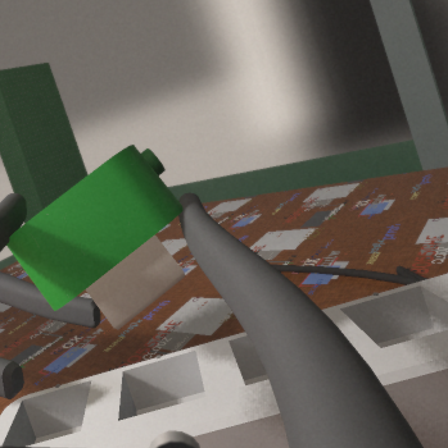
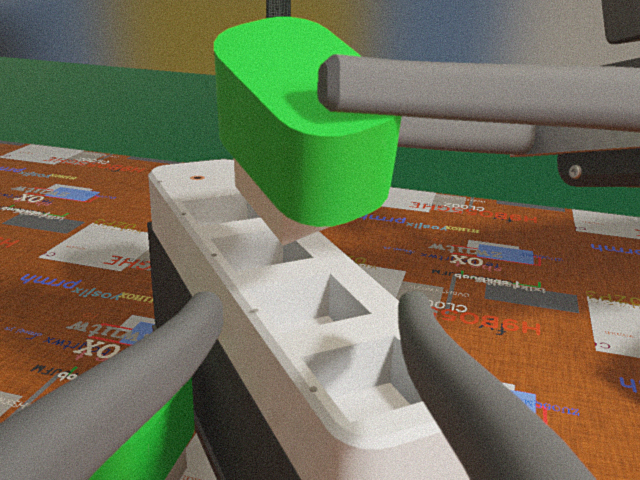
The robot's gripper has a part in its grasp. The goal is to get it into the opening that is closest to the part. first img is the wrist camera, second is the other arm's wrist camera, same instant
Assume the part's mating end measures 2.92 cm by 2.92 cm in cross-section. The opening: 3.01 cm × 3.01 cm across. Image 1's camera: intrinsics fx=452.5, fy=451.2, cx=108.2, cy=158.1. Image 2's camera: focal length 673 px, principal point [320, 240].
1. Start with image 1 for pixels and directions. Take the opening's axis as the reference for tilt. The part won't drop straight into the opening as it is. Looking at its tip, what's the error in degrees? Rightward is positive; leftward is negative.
+18°
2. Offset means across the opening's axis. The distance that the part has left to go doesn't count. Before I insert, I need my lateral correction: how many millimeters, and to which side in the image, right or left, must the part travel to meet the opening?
6.6 mm, left
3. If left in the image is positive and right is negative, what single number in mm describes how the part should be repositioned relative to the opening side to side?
+6.6 mm
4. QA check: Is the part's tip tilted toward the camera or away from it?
The tip is tilted 10° toward the camera.
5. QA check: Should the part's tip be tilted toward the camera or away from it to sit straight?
The tip should be tilted 10° away from the camera.
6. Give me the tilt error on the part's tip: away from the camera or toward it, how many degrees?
Toward the camera, 10°
